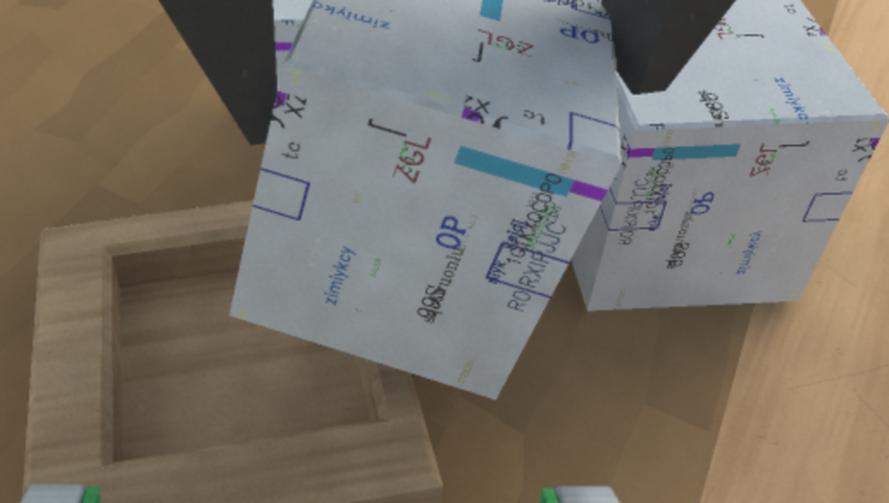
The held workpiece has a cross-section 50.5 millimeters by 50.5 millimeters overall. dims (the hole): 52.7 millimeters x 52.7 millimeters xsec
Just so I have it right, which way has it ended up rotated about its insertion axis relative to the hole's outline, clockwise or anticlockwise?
Clockwise
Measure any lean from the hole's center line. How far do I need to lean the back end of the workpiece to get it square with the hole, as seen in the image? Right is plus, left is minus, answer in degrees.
-13°
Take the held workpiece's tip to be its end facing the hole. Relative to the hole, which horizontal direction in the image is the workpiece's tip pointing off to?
Left
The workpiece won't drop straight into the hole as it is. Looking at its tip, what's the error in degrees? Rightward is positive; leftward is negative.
-13°
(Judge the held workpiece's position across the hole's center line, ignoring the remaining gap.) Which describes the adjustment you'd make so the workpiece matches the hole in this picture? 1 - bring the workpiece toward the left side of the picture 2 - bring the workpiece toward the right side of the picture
1
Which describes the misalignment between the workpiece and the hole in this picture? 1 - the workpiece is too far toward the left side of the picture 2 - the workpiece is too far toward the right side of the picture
2
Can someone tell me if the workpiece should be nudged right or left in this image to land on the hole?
It should be nudged left.
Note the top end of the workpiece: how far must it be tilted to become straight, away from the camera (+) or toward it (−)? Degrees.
-2°
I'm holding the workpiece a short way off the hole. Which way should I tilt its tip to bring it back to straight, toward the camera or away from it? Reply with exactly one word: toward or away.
away
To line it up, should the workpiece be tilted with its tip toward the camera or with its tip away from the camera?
Tilt it 2° with its tip away from the camera.
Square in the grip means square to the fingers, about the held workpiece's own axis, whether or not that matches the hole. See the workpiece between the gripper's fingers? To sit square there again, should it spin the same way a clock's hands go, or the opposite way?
It should spin the opposite way to a clock's hands, by 23°.
